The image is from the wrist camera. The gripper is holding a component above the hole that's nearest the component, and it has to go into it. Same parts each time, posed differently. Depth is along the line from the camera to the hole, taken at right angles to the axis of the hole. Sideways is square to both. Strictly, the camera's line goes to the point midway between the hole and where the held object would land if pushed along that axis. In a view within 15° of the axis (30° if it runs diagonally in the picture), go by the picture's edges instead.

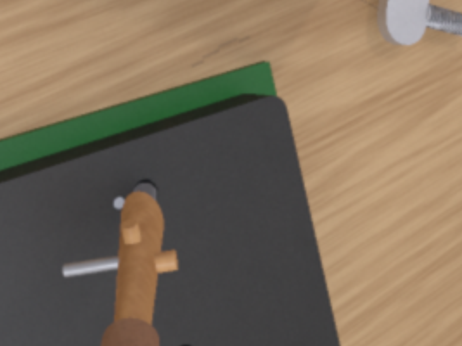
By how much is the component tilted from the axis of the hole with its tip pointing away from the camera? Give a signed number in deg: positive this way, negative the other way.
+14
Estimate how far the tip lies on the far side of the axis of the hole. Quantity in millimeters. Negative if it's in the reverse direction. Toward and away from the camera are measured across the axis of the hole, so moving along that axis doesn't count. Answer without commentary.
-1.4
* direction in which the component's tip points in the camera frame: [0.00, -0.25, 0.97]
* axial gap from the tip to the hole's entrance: 3.0 mm

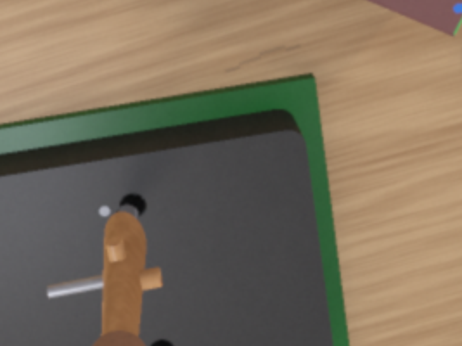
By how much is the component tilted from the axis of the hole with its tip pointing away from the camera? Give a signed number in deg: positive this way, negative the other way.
+2
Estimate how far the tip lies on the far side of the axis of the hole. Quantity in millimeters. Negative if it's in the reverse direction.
-0.6
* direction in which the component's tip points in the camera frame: [-0.05, -0.19, 0.98]
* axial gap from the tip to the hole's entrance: 4.8 mm

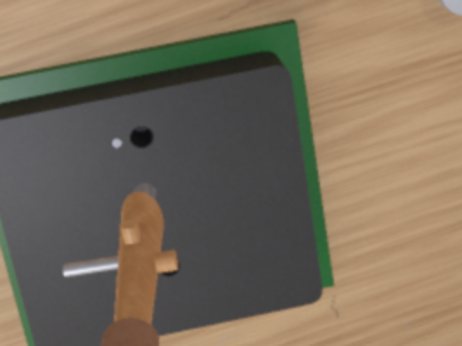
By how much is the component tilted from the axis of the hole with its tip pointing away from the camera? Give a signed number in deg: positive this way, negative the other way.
-1
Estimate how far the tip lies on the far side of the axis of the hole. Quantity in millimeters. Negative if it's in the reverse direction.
0.0
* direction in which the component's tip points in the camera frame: [0.00, -0.25, 0.97]
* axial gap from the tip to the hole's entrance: 24.6 mm

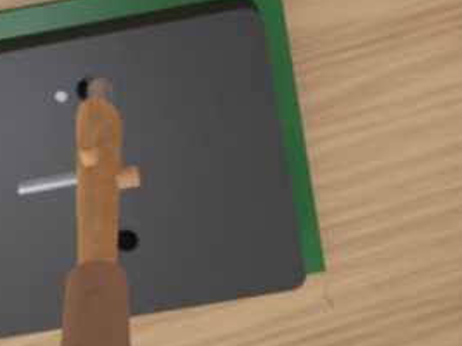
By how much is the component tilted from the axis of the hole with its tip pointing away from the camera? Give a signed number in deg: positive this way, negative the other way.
-15
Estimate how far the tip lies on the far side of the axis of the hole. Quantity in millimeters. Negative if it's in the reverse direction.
-5.5
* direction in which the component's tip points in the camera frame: [-0.09, -0.52, 0.85]
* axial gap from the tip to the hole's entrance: 11.1 mm

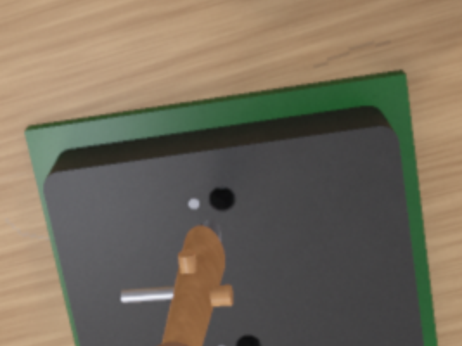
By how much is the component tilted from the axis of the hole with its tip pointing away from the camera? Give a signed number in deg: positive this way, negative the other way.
+3
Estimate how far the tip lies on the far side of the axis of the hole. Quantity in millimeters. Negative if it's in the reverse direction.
+3.0
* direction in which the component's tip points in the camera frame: [0.16, -0.16, 0.97]
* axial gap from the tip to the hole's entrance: 6.3 mm

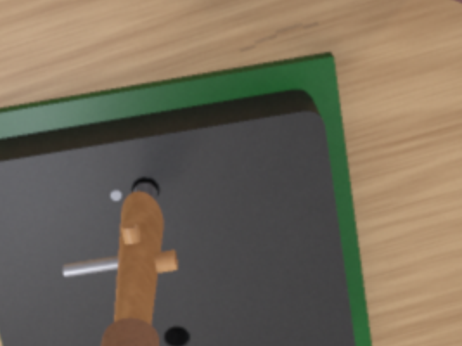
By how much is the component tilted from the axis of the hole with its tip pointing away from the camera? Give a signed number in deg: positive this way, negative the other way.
0
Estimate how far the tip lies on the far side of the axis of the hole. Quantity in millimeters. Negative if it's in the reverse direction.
0.0
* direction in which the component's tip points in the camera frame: [0.00, -0.25, 0.97]
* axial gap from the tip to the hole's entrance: 1.2 mm

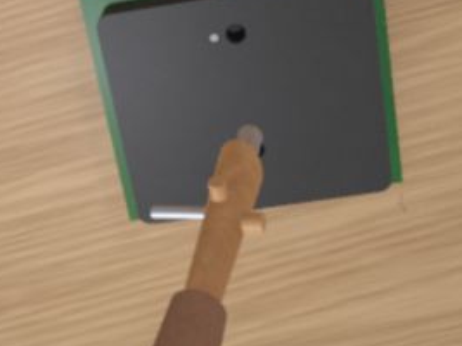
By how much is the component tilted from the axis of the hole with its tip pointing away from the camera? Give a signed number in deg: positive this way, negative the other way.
-7
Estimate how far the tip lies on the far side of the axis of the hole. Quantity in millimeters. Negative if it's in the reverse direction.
+0.1
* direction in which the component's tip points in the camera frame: [0.26, -0.42, 0.87]
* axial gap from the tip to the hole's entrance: 54.4 mm

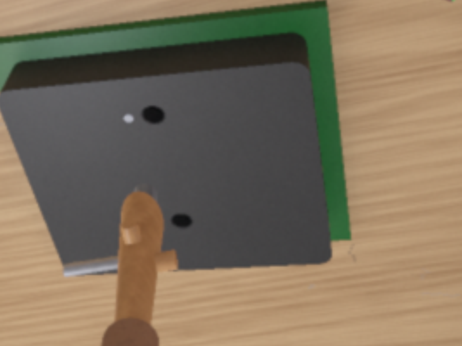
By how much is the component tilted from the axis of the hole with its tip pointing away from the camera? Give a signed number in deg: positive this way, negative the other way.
+17
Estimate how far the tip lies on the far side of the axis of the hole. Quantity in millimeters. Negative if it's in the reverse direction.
-3.2
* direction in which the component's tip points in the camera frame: [0.00, -0.25, 0.97]
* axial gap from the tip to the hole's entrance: 25.5 mm
